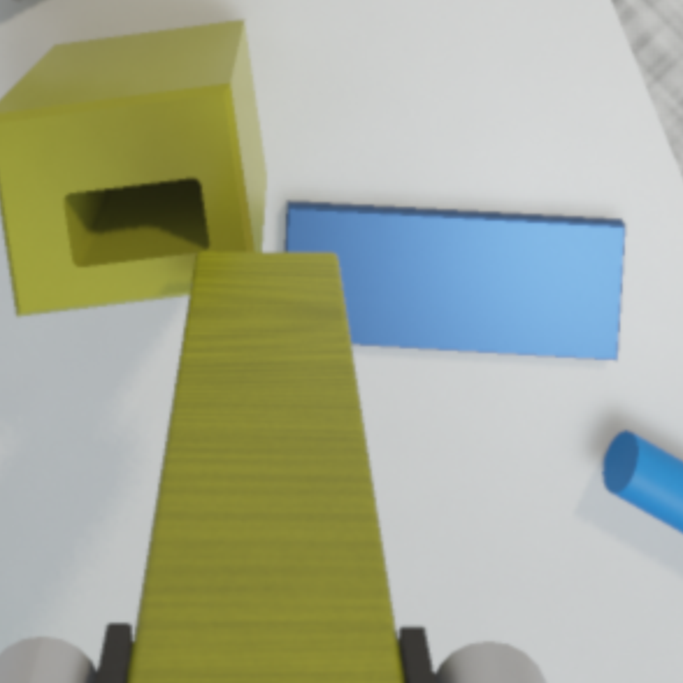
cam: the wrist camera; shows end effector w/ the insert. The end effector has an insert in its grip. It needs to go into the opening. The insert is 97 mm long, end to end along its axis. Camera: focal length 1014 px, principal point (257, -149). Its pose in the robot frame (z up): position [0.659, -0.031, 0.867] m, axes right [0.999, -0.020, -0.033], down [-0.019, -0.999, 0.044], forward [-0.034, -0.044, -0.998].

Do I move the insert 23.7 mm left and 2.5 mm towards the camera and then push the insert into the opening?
No. Roll the insert 8° counterclockwise, as seen from its back end. Then make that move, and guide it straight in.
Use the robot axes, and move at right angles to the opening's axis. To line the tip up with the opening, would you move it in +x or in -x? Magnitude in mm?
-x, 22.6 mm
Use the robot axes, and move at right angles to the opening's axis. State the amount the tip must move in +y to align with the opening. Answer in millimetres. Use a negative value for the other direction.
7.7
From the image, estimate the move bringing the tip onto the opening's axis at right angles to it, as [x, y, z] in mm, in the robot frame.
[-22.6, 7.7, 0.0]
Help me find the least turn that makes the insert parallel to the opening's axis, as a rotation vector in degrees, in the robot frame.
[0, -1, 0]
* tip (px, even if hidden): (266, 285)
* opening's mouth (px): (136, 222)
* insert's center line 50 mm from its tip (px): (266, 487)
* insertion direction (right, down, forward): [0.03, -0.04, 1.00]
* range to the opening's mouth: 18.8 cm
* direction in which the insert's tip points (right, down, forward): [0.01, -0.04, 1.00]
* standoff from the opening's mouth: 7.4 mm
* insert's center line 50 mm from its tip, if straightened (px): (256, 488)
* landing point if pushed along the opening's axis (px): (267, 265)
